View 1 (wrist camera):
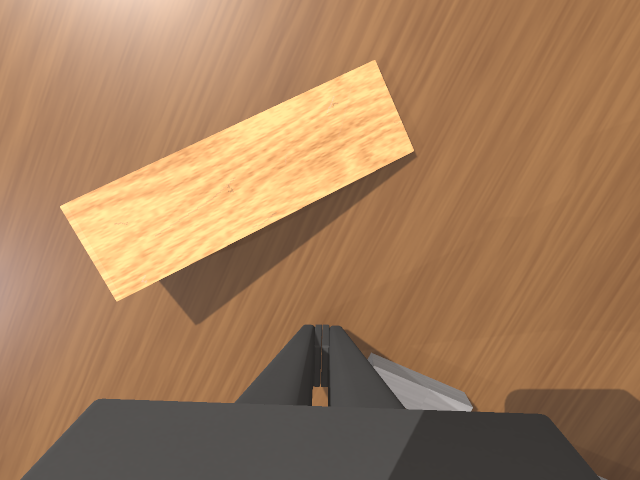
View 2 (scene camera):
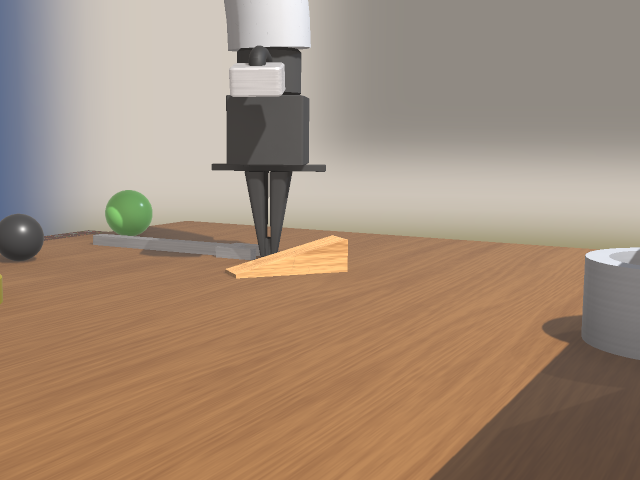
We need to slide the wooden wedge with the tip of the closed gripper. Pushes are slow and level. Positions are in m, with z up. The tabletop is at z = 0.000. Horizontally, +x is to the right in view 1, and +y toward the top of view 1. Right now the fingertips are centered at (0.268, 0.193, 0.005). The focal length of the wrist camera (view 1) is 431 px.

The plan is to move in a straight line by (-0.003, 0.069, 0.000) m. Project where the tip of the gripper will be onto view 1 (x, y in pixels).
(312, 140)

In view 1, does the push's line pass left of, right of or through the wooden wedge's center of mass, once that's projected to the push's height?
Right of it

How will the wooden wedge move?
It slides, and turns counterclockwise by about 30° (seen from above).
